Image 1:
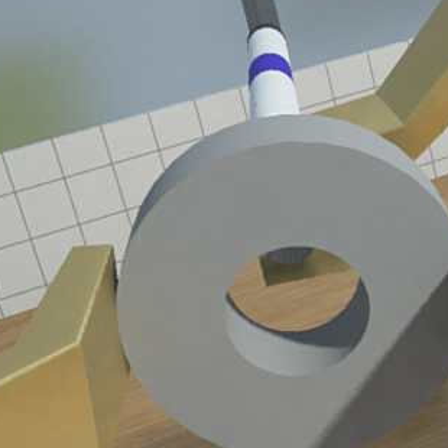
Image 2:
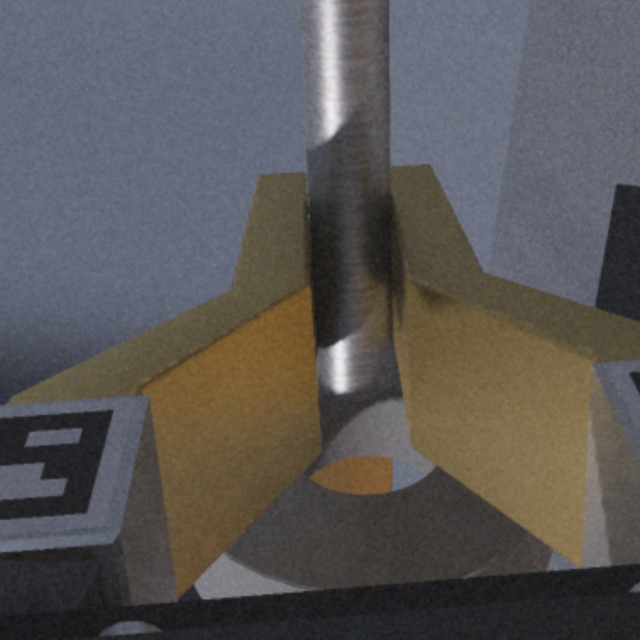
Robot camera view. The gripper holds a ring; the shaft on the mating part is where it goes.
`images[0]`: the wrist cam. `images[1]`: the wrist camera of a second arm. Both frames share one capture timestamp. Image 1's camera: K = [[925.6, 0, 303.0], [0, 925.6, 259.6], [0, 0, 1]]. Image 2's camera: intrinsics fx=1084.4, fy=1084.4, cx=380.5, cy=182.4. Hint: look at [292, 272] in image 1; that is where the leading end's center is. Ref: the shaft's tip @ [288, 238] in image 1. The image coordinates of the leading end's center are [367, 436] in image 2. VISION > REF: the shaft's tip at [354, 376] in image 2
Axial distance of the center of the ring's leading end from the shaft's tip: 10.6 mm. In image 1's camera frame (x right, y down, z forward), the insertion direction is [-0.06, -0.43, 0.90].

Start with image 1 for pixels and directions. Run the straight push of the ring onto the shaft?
Yes. It's lined up and straight, so slide it straight on.
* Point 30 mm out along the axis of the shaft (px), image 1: [298, 323]
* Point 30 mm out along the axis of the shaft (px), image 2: [359, 539]
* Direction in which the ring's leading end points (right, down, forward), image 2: [-0.01, -0.88, -0.48]
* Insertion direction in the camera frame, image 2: [-0.01, -0.88, -0.48]
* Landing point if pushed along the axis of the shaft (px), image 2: [365, 375]
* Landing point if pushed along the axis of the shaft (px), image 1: [289, 245]
